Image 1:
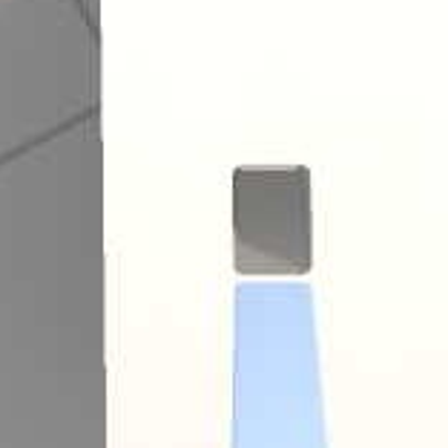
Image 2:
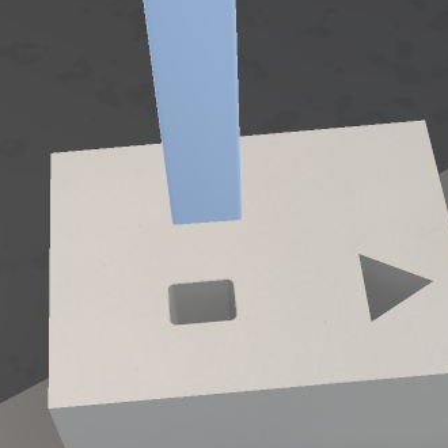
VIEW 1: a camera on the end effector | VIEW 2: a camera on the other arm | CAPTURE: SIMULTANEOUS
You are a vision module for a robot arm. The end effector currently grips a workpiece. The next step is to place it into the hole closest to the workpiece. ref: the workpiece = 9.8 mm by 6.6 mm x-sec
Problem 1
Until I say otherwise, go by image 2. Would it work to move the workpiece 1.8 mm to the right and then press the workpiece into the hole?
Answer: Not yet. That move goes the wrong way. Shift the workpiece 1.8 mm to the left. Then slide it straight in.
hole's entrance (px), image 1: (272, 220)
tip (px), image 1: (273, 340)
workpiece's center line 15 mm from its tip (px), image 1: (276, 409)
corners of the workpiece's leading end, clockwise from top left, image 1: (234, 282), (312, 282), (312, 398), (234, 397)
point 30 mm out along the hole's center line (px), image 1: (276, 327)
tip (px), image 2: (205, 203)
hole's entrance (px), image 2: (202, 301)
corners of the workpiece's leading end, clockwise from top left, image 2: (170, 186), (238, 181), (242, 219), (172, 225)
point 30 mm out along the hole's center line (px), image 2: (191, 193)
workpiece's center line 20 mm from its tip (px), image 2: (198, 109)
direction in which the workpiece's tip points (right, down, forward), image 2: [0.05, 0.55, 0.84]
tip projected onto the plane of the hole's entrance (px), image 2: (213, 301)
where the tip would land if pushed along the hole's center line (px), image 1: (270, 239)

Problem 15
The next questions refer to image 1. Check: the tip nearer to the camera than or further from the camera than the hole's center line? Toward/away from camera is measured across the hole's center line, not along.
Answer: further

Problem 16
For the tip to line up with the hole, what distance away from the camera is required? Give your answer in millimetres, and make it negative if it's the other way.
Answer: -1.8
